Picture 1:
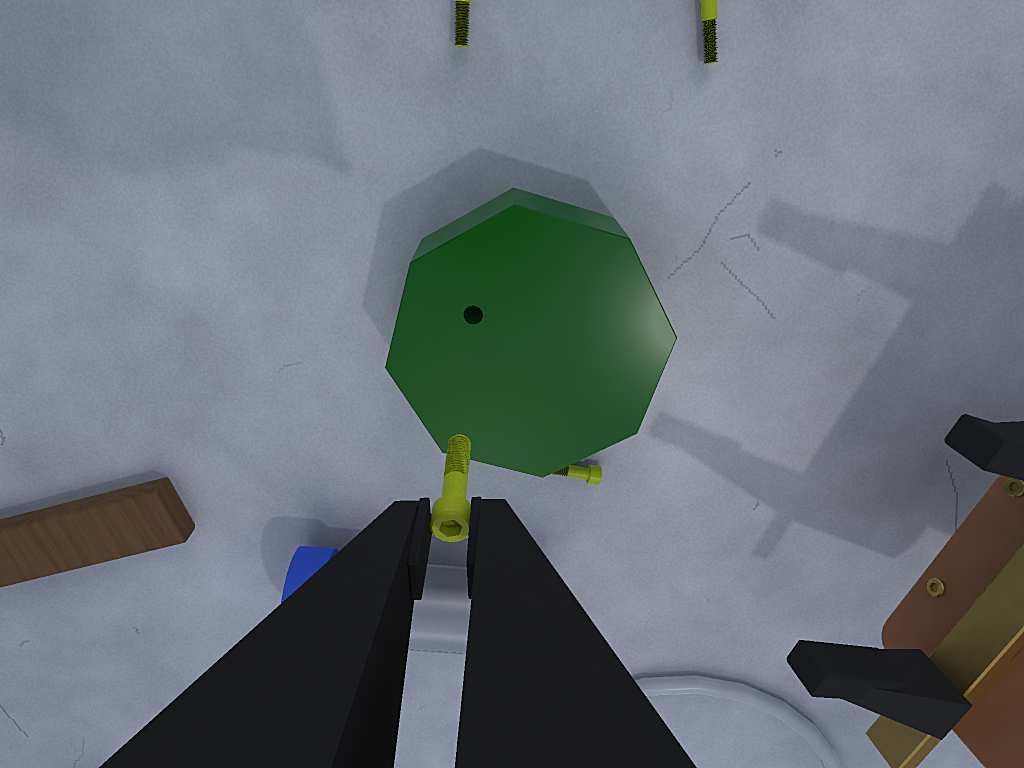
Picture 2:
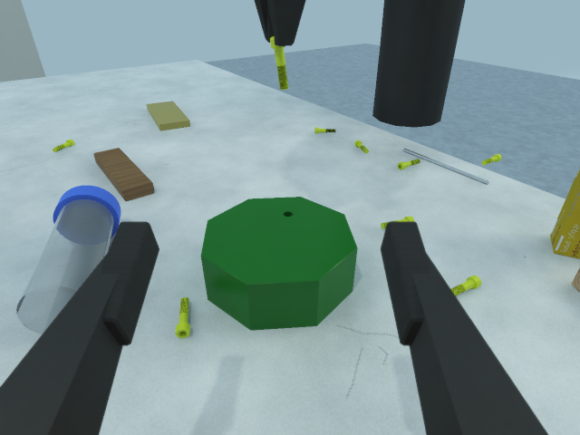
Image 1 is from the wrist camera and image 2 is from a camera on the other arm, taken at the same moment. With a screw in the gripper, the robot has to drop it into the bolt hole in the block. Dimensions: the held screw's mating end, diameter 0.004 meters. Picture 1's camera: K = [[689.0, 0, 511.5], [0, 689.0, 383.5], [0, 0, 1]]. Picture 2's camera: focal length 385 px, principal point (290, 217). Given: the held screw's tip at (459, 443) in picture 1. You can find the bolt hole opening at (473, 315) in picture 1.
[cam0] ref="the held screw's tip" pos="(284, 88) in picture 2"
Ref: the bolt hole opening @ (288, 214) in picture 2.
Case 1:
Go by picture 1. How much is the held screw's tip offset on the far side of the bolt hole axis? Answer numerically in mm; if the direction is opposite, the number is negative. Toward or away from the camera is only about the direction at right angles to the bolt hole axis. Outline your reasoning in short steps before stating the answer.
Picture 1: leading end at (459, 443), bolt hole at (473, 315)
Picture 2: leading end at (284, 88), bolt hole at (288, 214)
Let g be the gap along the axis, d the offset away from picture 1's camera, and s the offset to the right in picture 1
s ≈ 0.5 mm
In picture 1 it looks 22.0 mm out along the axis: 0.32 g + 0.95 d = 22.0
In picture 2 it looks 54.6 mm out along the axis: 0.85 g - 0.11 d - 0.51 s = 54.6
Solving: g = 64.7 mm, d = 1.4 mm
Answer: 1.4

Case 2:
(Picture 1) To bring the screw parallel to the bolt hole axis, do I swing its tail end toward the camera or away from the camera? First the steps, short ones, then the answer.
Leading end at (459, 443)
20 mm back along its center line: (451, 524)
If it were straight, that would be at (451, 510)
The difference has a component of 14.8 px away from the camera
At about 5.69 px/mm, that's 14.8 / 5.69 = 2.6 mm
Its tail end leans asin(2.6 / 20) = 7° that way, so its leading end points toward the camera
Answer: Toward

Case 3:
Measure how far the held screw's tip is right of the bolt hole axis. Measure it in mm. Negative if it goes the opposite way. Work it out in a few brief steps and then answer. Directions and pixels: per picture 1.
Leading end at (459, 443), bolt hole at (473, 315)
Gap along the axis ≈ 64.6 mm
Pushed straight in, it lands at (474, 320)
Its miss has a component of 2.1 px right
Scale that way ≈ 3.9 px/mm
Offset = 2.1 / 3.9 = 0.5 mm
Answer: 0.5
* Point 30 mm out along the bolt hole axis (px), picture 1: (467, 359)
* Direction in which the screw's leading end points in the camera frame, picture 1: [0.00, -0.53, 0.85]
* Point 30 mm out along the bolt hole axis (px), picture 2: (287, 161)
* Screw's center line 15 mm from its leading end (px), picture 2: (279, 52)
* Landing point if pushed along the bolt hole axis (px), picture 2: (285, 215)

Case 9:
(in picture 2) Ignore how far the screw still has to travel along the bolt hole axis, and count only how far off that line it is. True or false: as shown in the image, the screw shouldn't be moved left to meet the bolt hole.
True

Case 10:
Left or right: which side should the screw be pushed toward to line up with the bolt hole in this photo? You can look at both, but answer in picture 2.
right
